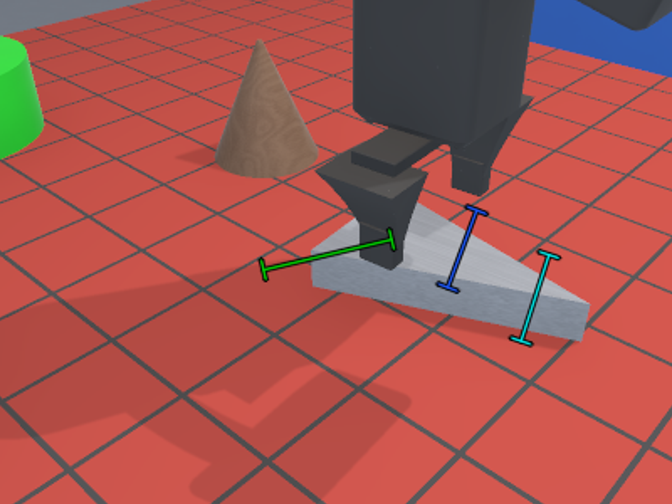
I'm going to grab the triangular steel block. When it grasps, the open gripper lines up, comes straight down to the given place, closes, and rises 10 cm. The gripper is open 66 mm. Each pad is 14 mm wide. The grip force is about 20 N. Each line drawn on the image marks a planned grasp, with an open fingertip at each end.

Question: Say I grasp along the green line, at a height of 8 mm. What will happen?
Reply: A finger hits the triangular steel block on the way in.
